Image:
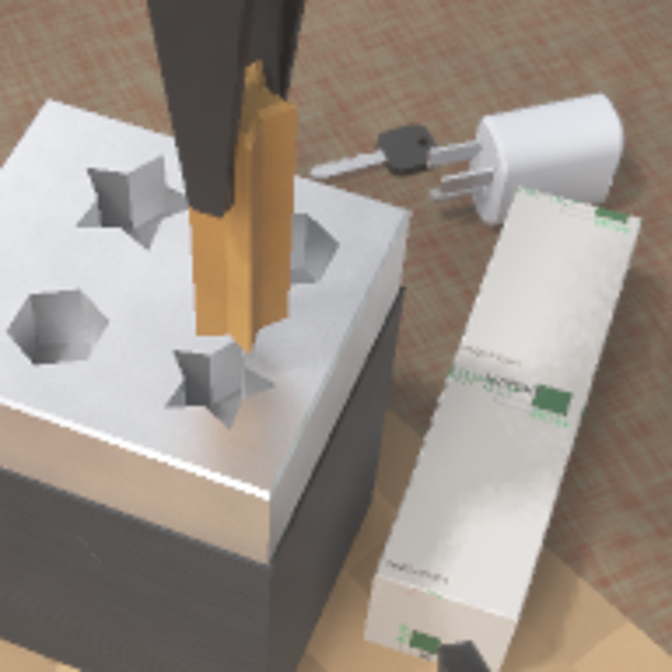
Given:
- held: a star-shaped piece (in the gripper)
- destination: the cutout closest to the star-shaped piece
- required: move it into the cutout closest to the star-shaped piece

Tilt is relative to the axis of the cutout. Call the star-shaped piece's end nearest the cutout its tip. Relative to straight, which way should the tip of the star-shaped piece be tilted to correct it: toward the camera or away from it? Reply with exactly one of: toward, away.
toward

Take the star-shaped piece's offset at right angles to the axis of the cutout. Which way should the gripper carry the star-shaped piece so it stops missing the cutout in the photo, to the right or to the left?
It should carry it to the left.

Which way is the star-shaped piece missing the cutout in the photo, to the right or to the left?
It's missing it to the right.

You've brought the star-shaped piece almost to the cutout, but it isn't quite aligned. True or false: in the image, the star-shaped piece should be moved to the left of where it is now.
True

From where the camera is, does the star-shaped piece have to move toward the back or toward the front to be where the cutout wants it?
front

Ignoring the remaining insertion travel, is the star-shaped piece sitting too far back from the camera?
Yes.
